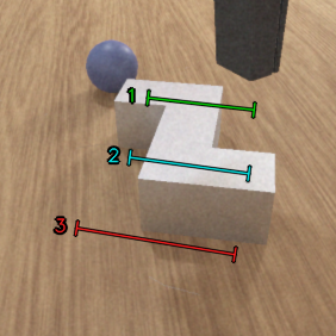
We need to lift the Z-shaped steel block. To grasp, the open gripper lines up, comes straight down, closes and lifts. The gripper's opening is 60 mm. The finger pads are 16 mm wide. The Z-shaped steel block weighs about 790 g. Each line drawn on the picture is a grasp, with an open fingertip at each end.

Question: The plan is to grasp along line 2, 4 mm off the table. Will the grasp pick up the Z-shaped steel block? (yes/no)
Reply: yes
